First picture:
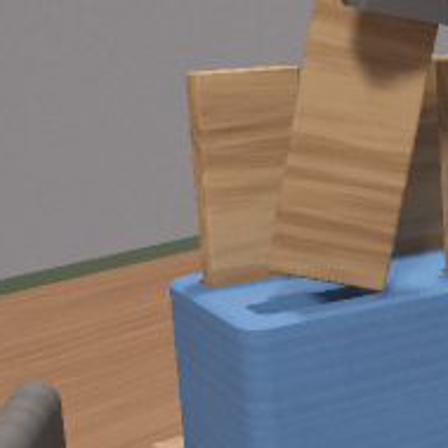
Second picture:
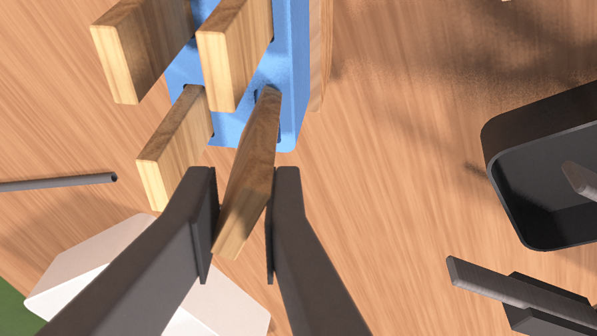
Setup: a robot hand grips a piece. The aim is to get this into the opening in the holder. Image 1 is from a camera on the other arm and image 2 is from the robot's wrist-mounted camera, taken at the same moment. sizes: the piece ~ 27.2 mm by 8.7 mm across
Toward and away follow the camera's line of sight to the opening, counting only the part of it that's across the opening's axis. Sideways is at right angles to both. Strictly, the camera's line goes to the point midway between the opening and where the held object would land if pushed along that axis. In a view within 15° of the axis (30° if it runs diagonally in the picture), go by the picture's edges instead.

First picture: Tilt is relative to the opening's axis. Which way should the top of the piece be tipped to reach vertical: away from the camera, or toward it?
away
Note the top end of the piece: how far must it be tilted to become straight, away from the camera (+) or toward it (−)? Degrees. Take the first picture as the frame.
4°
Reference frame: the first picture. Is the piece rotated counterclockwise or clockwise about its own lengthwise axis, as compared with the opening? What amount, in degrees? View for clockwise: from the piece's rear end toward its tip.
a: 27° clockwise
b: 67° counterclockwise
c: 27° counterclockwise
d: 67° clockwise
a
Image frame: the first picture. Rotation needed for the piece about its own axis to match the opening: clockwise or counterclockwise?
Counterclockwise
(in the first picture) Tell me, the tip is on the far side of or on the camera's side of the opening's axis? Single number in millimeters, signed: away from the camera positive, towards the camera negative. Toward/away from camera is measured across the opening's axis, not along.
3
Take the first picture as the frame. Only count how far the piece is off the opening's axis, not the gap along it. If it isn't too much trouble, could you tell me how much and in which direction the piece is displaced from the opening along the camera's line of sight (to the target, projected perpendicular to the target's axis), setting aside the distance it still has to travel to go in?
3 mm away from the camera
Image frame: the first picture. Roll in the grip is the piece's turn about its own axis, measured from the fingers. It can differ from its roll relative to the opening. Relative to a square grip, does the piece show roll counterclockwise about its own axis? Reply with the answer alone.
No
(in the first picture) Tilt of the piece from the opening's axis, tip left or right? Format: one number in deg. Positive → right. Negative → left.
-14
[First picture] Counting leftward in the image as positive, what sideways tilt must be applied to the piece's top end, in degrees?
14°
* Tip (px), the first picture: [325, 277]
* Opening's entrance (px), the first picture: [312, 299]
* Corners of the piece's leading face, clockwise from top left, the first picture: [271, 262], [381, 282], [381, 292], [268, 271]
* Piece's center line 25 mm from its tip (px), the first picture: [345, 172]
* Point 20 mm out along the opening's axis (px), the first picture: [306, 212]
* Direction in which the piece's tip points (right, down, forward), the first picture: [-0.20, 0.96, 0.19]
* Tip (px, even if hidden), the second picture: [261, 114]
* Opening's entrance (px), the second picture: [267, 117]
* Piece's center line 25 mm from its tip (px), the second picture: [256, 139]
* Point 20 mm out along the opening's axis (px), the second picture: [257, 144]
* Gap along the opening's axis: 4 mm
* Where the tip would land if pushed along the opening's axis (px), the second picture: [263, 109]
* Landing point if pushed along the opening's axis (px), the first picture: [327, 294]
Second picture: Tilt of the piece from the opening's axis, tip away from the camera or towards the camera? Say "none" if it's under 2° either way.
Away
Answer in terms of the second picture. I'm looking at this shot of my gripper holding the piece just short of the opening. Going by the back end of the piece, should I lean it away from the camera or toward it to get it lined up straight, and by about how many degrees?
Away from the camera, 14°
